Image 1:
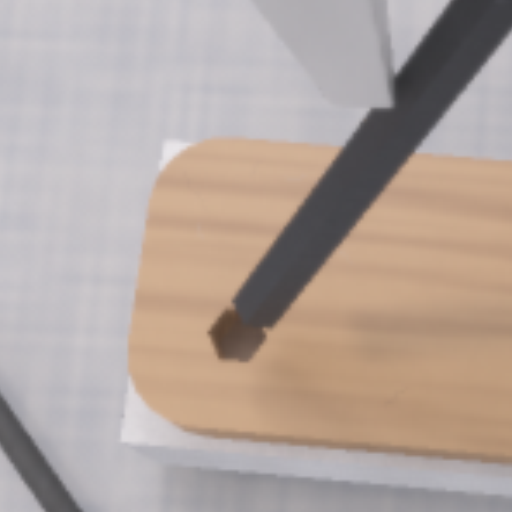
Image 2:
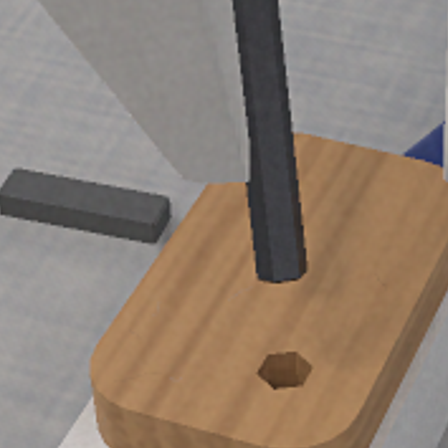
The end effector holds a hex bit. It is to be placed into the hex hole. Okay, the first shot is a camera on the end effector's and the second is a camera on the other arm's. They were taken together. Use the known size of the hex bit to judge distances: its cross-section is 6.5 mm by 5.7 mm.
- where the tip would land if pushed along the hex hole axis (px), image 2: [285, 345]
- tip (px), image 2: [282, 277]
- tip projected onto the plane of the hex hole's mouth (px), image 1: [272, 325]
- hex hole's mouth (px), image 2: [285, 370]
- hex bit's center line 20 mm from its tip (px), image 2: [265, 120]
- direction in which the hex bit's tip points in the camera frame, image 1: [-0.41, 0.44, 0.80]
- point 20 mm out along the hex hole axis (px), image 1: [208, 302]
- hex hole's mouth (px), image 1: [237, 334]
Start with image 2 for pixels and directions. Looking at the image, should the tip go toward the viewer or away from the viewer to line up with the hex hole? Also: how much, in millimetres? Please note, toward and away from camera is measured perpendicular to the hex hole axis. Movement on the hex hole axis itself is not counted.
4.4 mm toward
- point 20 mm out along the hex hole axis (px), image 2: [279, 252]
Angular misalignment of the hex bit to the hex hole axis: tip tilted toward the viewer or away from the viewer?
toward
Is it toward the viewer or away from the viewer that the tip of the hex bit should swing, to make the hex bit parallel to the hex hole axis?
away
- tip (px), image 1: [258, 305]
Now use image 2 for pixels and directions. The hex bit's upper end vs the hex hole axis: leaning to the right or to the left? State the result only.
left
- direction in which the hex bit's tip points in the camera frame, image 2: [0.09, 0.97, 0.23]
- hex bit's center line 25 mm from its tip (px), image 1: [329, 212]
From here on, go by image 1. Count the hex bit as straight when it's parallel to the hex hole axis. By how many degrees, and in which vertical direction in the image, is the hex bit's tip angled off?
12° down
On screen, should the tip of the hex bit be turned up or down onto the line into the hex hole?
up
